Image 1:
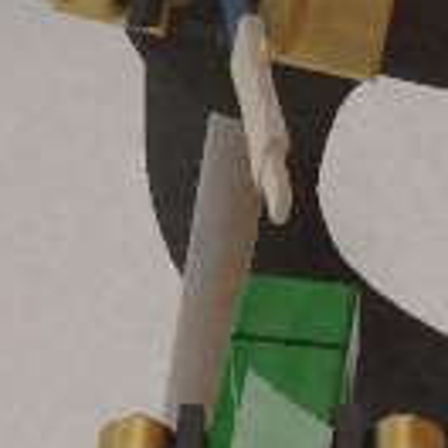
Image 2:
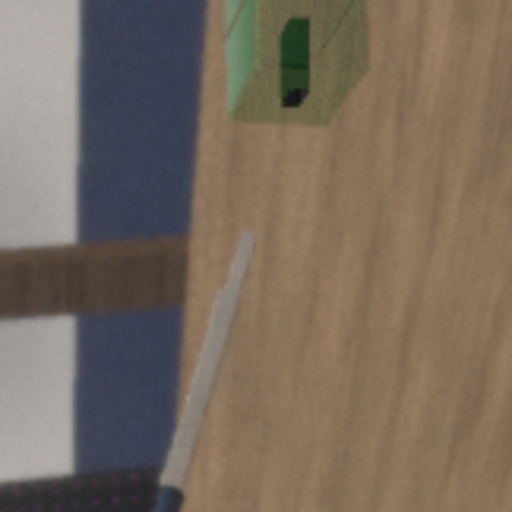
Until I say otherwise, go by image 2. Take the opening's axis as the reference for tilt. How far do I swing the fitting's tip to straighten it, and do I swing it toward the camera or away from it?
4.2°, toward the camera
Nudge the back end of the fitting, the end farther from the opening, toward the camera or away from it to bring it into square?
Away from it
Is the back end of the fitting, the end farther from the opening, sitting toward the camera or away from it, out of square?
Toward the camera
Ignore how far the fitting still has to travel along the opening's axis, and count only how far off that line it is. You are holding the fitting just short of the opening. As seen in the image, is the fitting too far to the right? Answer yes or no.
No
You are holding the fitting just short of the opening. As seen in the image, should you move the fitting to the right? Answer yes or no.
Yes
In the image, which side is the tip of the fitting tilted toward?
Right
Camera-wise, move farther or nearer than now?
Nearer
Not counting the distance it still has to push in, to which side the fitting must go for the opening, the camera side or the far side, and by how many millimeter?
To the camera side, 1.2 mm.
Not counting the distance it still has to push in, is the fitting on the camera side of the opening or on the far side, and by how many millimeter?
On the far side, 1.2 mm.
